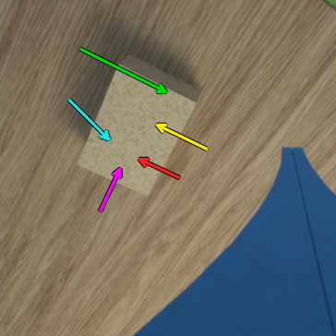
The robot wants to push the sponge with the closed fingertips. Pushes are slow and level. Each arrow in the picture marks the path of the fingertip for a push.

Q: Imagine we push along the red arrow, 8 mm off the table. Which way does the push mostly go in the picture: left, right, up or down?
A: left

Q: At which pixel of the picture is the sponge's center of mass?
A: [139, 127]

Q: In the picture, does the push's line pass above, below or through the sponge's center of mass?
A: Below it

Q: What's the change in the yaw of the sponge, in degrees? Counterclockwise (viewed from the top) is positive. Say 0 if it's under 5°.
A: -22
